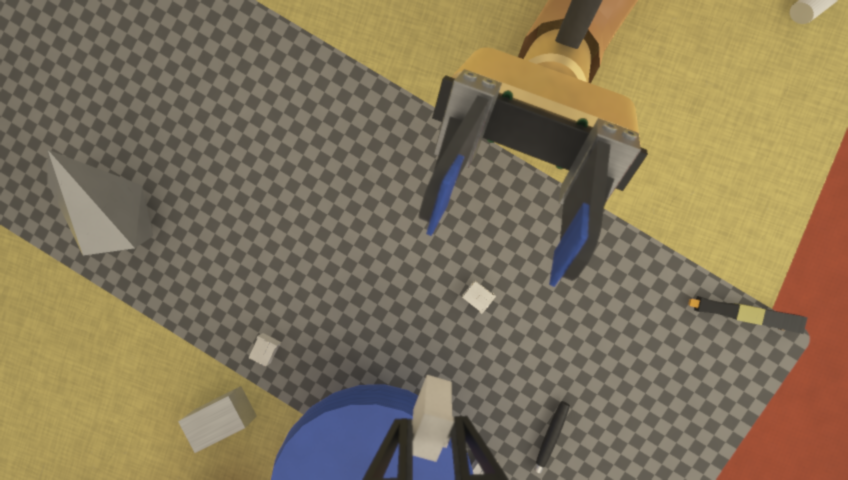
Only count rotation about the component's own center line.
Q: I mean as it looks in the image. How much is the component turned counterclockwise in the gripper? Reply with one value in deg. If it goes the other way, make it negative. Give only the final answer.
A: -20

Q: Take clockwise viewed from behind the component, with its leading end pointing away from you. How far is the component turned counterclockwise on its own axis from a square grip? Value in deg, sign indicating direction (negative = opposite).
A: -20
